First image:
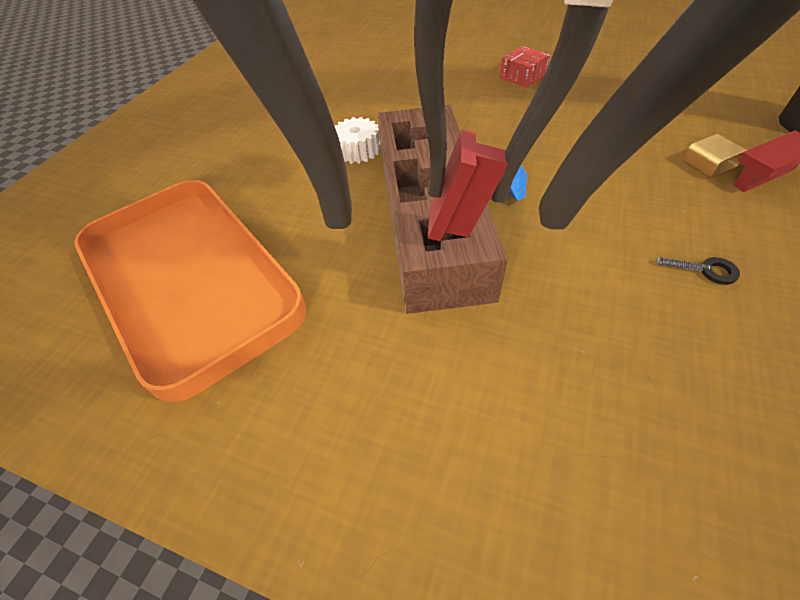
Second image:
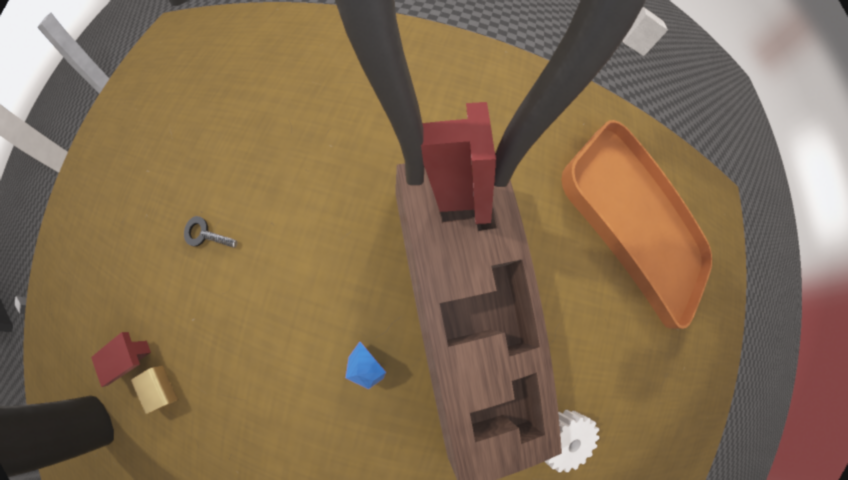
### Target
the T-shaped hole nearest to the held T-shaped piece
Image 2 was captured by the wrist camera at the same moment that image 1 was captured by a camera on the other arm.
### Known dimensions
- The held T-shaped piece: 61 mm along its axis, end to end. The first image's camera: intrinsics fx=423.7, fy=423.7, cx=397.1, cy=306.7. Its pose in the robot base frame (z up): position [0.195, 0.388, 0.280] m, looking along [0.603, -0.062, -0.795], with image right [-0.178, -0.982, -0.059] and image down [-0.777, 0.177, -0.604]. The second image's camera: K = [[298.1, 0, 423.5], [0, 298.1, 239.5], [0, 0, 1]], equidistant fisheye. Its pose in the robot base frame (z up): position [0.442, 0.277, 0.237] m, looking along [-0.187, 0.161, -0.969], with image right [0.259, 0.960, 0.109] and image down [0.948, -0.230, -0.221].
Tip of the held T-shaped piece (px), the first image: (448, 226)
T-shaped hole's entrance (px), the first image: (444, 232)
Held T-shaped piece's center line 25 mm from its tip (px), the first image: (461, 199)
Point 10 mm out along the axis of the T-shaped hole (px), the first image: (445, 220)
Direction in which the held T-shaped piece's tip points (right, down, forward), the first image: [-0.22, 0.50, 0.84]
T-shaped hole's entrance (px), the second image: (466, 206)
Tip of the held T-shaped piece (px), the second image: (464, 201)
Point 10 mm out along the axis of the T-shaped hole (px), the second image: (470, 200)
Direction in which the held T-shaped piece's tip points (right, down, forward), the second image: [0.18, 0.30, 0.94]
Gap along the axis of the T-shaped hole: 5.4 mm
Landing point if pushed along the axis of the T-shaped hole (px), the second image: (461, 204)
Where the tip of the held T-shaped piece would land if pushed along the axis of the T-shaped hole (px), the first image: (448, 233)
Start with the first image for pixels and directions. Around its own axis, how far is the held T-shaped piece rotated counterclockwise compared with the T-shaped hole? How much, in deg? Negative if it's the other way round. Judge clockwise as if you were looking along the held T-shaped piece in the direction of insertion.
-10.9
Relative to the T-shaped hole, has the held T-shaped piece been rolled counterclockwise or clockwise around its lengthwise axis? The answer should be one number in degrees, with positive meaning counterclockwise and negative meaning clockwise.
-10.9
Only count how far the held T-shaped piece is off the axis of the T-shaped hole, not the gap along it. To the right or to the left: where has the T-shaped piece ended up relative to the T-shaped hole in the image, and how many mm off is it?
To the right, 2.5 mm
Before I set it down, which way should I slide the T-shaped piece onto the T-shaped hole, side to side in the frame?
Left
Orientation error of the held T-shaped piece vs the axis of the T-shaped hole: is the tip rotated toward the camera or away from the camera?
Away
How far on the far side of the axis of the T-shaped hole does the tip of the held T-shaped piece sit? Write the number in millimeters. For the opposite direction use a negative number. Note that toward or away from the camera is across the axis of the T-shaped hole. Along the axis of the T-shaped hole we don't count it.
-0.9
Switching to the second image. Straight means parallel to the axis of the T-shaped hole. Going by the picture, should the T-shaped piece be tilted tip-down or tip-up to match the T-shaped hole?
tip-up
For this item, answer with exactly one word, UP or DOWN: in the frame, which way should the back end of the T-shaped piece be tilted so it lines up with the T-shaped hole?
DOWN
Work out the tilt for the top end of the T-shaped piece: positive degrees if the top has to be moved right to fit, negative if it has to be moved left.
+16.5°
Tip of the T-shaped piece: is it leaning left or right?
Right.
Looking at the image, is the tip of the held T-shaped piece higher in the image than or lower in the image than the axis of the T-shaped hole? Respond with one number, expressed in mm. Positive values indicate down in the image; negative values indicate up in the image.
-0.9
